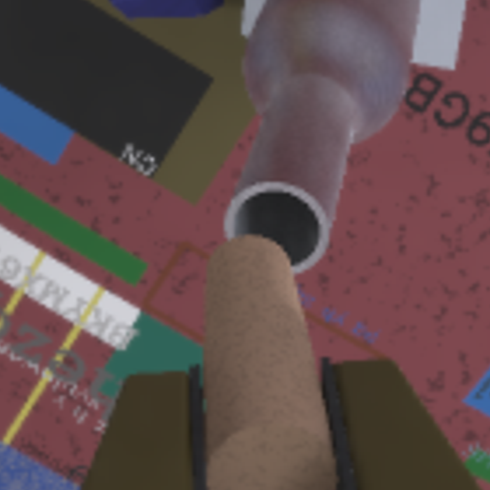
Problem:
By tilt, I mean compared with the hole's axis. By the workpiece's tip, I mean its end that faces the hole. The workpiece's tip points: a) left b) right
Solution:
a
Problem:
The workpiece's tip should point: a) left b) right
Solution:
b
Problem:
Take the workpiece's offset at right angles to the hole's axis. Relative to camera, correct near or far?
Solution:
Far
